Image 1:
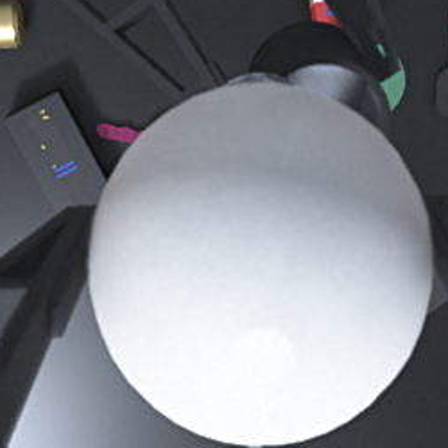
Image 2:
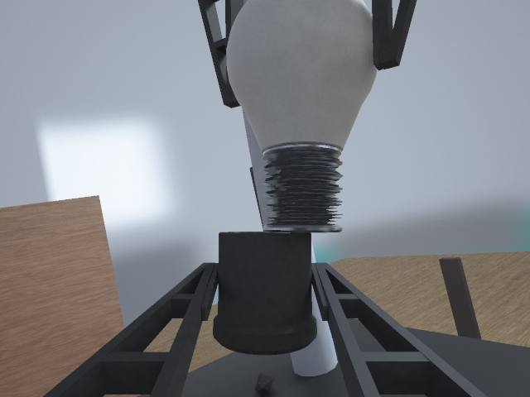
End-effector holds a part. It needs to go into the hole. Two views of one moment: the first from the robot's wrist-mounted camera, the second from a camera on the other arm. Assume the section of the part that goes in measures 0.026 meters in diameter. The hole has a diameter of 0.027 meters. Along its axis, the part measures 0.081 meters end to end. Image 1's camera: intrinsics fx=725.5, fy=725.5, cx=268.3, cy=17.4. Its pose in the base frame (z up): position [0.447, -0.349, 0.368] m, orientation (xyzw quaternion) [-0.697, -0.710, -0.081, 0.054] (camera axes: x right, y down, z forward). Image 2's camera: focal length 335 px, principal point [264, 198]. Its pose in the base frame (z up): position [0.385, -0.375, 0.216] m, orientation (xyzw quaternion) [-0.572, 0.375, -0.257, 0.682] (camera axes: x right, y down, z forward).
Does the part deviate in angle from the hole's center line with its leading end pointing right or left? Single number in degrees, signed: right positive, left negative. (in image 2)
0

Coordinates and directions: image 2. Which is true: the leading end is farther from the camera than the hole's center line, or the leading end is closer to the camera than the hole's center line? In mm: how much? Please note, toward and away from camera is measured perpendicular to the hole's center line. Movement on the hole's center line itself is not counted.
7.2 mm closer

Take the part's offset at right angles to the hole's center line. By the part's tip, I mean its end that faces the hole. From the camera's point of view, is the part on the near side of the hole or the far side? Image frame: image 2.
The near side.

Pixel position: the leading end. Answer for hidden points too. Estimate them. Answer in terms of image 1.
[259, 125]

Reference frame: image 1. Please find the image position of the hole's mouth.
[322, 123]

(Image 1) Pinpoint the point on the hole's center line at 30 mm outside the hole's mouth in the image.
[338, 176]

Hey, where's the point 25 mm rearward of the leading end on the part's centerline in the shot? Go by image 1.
[259, 169]

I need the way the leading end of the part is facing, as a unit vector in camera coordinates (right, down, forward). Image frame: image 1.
[-0.02, -0.18, 0.98]

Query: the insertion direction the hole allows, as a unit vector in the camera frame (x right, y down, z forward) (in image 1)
[-0.02, -0.18, 0.98]

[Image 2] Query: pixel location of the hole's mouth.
[265, 232]

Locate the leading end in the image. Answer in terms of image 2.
[302, 231]

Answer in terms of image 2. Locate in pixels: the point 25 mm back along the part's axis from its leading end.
[301, 154]

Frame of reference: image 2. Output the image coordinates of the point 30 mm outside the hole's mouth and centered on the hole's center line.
[265, 145]

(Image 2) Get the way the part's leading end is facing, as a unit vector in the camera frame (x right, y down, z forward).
[0.00, 1.00, -0.08]

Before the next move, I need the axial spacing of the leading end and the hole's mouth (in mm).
0.2

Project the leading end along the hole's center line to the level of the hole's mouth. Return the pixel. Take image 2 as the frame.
[302, 232]

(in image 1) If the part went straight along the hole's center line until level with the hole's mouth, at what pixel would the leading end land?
[259, 125]
